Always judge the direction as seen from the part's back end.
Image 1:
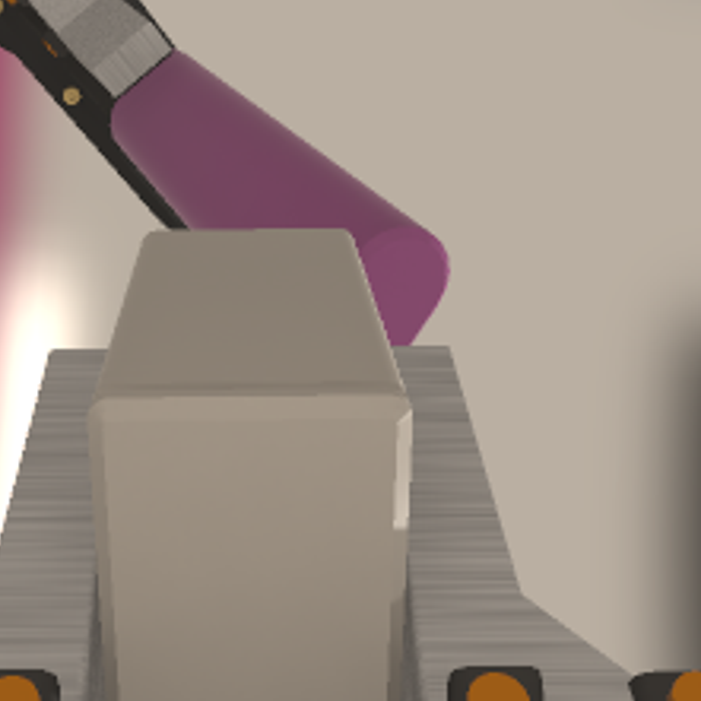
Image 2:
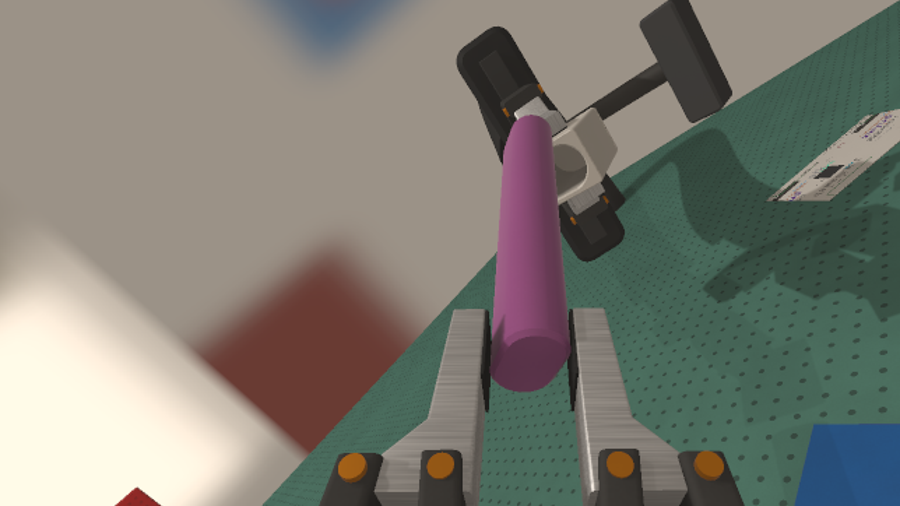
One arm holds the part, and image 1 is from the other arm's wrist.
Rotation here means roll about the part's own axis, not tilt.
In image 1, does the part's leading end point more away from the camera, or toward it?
Toward
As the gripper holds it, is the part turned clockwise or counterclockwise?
Clockwise
